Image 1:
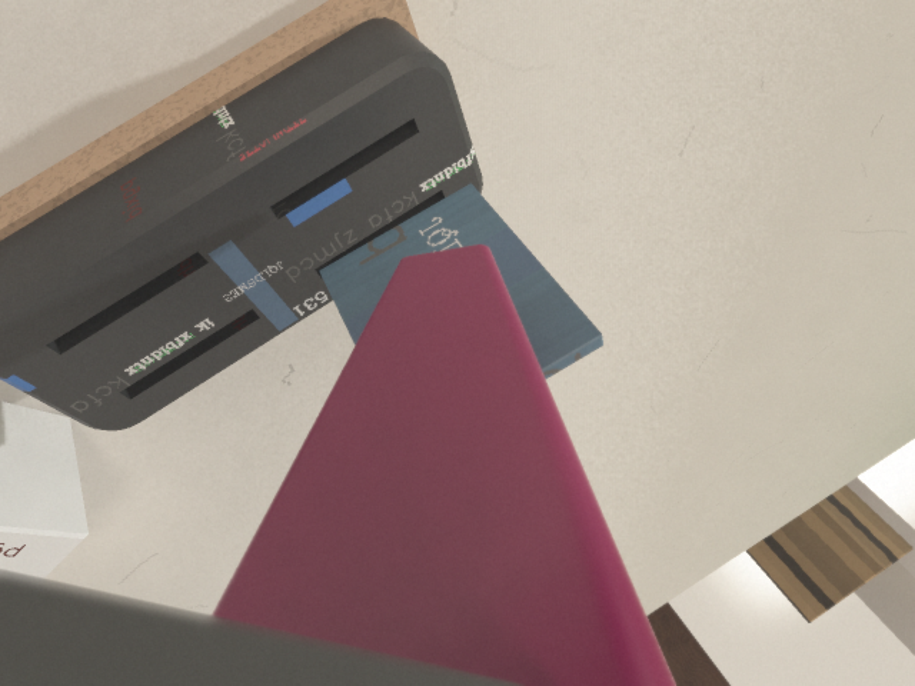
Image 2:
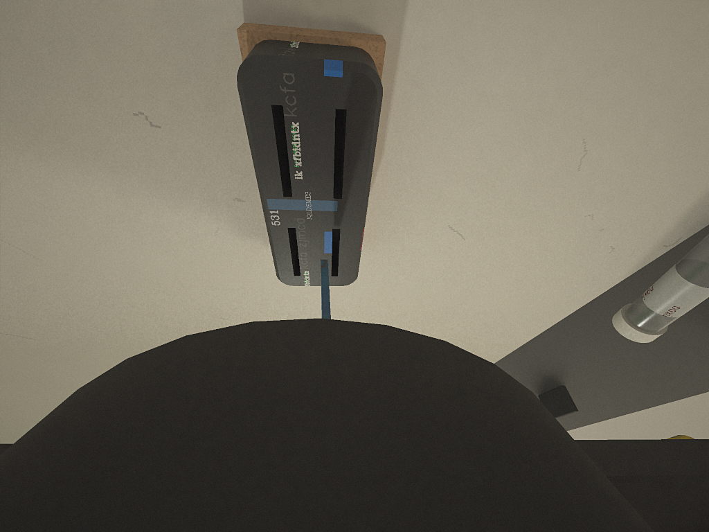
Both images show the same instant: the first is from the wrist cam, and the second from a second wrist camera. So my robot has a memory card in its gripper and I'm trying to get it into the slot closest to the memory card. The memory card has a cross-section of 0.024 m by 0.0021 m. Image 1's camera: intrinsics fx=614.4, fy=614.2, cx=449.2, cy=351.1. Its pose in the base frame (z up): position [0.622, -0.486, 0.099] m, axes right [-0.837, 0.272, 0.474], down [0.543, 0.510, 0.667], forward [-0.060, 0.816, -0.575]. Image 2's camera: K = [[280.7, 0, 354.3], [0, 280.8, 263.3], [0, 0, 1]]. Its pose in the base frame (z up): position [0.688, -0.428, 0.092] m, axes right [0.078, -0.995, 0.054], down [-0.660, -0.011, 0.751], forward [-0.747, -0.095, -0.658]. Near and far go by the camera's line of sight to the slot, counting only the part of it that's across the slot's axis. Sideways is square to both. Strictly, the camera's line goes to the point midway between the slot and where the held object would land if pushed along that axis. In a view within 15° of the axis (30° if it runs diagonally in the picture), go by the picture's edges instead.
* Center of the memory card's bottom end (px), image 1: [397, 231]
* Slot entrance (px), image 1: [345, 168]
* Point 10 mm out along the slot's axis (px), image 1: [373, 205]
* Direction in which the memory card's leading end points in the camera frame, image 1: [-0.41, -0.67, 0.61]
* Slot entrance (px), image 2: [335, 254]
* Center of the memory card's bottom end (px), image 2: [324, 285]
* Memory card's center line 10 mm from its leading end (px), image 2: [325, 310]
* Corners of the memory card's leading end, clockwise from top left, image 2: [320, 259], [327, 258], [327, 306], [321, 306]
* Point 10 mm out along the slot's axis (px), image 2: [335, 276]
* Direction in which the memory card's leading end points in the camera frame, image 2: [-0.10, -0.71, 0.69]
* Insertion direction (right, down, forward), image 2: [-0.05, -0.75, 0.66]
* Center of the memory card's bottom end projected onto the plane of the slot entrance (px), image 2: [324, 256]
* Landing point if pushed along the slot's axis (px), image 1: [361, 184]
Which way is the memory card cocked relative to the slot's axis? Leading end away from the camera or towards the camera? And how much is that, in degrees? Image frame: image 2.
Away, 3 degrees
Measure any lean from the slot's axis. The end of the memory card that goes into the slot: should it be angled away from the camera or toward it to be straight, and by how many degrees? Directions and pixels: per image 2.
Toward the camera, 3°
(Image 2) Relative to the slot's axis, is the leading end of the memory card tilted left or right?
Left
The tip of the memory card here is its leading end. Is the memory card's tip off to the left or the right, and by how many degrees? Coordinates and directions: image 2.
The left, 3°
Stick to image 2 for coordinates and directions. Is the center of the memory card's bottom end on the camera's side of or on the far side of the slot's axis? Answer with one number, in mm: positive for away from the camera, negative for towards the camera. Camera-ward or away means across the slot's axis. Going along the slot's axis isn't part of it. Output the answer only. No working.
1.0
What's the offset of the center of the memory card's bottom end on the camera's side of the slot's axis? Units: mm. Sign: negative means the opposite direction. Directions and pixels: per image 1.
-3.8
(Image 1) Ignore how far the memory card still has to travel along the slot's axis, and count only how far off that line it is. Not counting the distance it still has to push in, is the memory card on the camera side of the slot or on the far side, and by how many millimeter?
On the far side, 3.8 mm.
